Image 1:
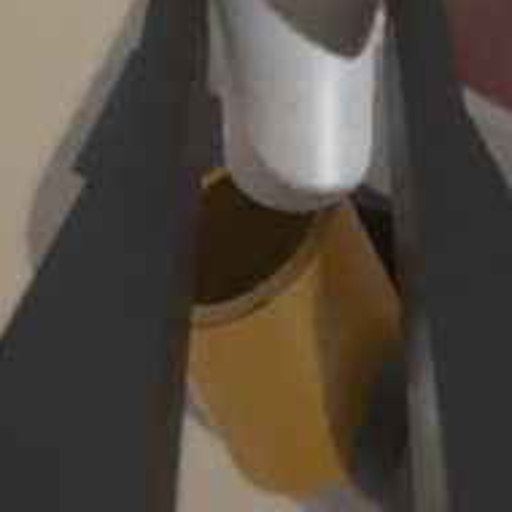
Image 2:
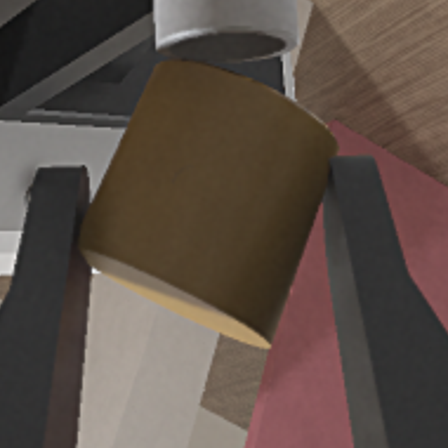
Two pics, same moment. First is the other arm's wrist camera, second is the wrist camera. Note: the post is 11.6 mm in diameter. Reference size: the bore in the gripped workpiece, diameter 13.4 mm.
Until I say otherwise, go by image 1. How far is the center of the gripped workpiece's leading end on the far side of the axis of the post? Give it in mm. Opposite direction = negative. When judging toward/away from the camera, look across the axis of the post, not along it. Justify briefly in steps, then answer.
Image 1: leading end at x=238, y=227, post at x=297, y=147
Image 2: leading end at x=245, y=107, post at x=227, y=47
Let g be the gap along the axis, d the offset away from image 1's camera, and s the offset to the right in image 1
s ≈ -4.8 mm
In image 1 it looks 5.4 mm out along the axis: 0.66 g - 0.75 d - 0.03 s = 5.4
In image 2 it looks 4.9 mm out along the axis: 0.97 g - 0.17 d - 0.14 s = 4.9
Solving: g = 3.7 mm, d = -3.8 mm
=> -3.8
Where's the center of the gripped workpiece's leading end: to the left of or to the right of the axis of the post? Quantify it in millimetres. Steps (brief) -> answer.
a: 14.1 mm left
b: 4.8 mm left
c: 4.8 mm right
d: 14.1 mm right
Leading end at x=238, y=227, post at x=297, y=147
Gap along the axis ≈ 3.7 mm
Pushed straight on, it lands at x=237, y=192
Its miss has a component of 61.4 px to the left
Scale that way ≈ 12.88 px/mm
Offset = 61.4 / 12.88 = 4.8 mm
=> b
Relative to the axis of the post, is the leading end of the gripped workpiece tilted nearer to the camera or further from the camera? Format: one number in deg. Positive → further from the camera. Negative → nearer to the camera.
12
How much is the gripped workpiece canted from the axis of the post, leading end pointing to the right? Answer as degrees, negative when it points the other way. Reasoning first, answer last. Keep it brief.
Leading end at x=238, y=227
10 mm back along its center line: x=291, y=329
If it were straight, that would be at x=241, y=317
The difference has a component of 50.2 px to the right
At about 12.6 px/mm, that's 50.2 / 12.6 = 4.0 mm
Its back end leans asin(4.0 / 10) = 24° that way, so its leading end points to the left
=> -24
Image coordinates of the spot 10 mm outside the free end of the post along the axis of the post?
x=298, y=238
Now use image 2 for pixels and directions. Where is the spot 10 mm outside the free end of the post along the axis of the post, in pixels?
x=233, y=180
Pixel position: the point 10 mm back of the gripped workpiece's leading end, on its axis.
x=197, y=225
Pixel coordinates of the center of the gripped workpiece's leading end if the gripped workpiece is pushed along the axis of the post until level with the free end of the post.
x=243, y=63
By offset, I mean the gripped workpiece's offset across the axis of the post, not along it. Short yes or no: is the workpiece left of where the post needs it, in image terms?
No
